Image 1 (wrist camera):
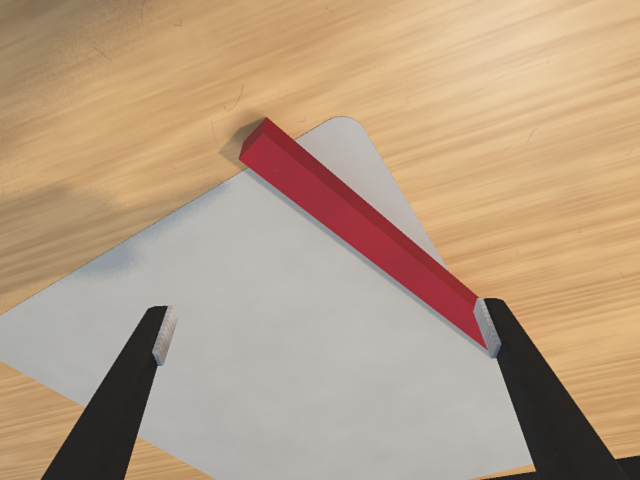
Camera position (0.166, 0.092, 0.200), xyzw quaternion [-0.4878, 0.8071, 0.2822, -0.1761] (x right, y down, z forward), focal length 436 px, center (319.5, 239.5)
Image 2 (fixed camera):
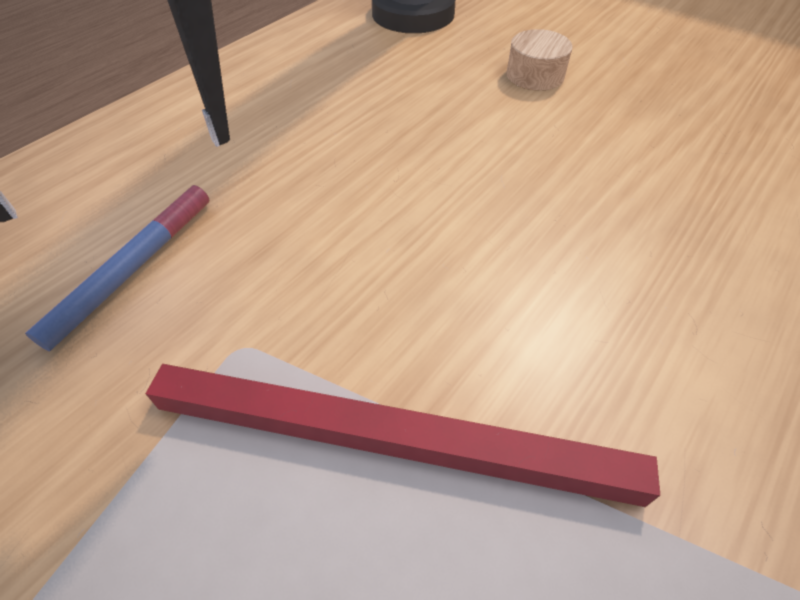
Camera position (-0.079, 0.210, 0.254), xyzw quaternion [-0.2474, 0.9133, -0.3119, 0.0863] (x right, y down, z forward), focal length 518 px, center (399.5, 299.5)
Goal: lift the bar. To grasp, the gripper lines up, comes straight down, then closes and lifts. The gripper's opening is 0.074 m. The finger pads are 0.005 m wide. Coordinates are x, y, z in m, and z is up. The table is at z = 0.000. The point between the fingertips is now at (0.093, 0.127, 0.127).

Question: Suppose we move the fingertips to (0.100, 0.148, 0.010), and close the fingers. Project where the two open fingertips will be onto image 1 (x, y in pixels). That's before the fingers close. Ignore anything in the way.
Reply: (195, 127) and (355, 122)

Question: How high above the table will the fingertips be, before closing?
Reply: 0.010 m

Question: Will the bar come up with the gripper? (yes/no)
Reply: no

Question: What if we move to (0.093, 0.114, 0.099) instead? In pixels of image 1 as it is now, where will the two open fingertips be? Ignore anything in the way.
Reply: (238, 223) and (494, 216)

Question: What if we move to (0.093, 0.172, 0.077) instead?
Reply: (113, 247) and (315, 242)

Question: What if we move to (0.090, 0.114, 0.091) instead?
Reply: (246, 216) and (487, 210)

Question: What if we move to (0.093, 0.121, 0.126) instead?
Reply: (197, 300) and (499, 293)

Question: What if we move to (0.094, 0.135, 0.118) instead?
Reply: (160, 294) and (437, 288)

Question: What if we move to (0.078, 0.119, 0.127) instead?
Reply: (239, 337) and (521, 330)

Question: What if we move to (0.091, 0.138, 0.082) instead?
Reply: (187, 225) and (407, 219)

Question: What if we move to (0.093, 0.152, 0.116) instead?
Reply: (116, 309) and (376, 303)
